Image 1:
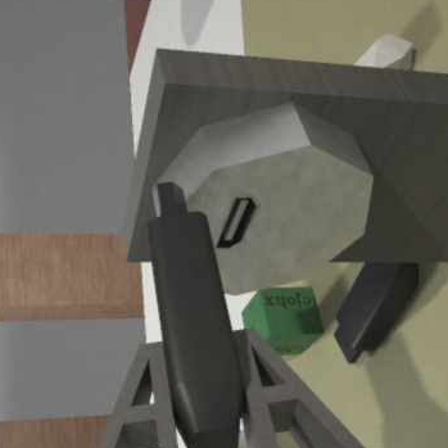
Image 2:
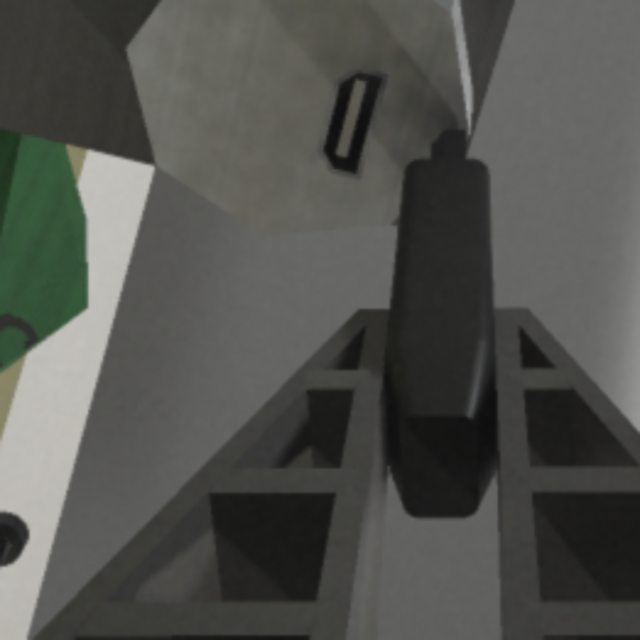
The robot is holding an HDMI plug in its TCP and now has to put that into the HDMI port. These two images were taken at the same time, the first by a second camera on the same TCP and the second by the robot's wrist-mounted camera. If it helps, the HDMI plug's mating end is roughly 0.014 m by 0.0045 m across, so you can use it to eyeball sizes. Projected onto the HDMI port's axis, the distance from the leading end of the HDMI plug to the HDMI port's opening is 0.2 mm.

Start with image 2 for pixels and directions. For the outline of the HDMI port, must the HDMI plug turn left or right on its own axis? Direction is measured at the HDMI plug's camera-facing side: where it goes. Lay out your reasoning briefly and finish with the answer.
Across its leading end, its midline runs from [431, 177] to [466, 176]
Matched to the HDMI port, that would run from [432, 173] to [466, 181]
So it's rolled about 16° left
Answer: Right
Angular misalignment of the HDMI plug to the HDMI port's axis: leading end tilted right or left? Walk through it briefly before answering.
Leading end at [449, 177]
30 mm back along its center line: [443, 344]
If it were straight, that would be at [435, 342]
The difference has a component of 8.1 px right
At about 9.85 px/mm, that's 8.1 / 9.85 = 0.8 mm
Its rear end leans asin(0.8 / 30) = 2° that way, so its leading end points left
Answer: Left
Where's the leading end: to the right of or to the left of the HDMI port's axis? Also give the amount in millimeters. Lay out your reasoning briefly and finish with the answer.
Leading end at [449, 177], HDMI port at [350, 122]
Gap along the axis ≈ 0.2 mm
Pushed straight in, it lands at [449, 175]
Its miss has a component of 106.4 px right
Scale that way ≈ 7.85 px/mm
Offset = 106.4 / 7.85 = 13.6 mm
Answer: Right, 13.6 mm
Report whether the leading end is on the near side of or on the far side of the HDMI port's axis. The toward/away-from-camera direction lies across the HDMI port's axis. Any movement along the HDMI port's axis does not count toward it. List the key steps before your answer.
Image 2: leading end at [449, 177], HDMI port at [350, 122]
Image 1: leading end at [172, 208], HDMI port at [236, 224]
Let g be the gap along the axis, d the offset away from image 2's camera, and s the offset to the right in image 2
s ≈ 13.6 mm
In image 2 it looks 3.7 mm out along the axis: 0.52 g + 0.85 d - 0.08 s = 3.7
In image 1 it looks -6.3 mm out along the axis: 0.77 g - 0.59 d - 0.24 s = -6.3
Solving: g = 0.3 mm, d = 5.5 mm
Answer: Far side
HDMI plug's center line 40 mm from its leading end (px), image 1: [208, 410]
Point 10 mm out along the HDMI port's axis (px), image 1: [248, 264]
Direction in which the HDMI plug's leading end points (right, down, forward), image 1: [-0.11, -0.83, 0.55]
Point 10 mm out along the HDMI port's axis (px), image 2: [338, 165]
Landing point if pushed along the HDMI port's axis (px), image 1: [171, 207]
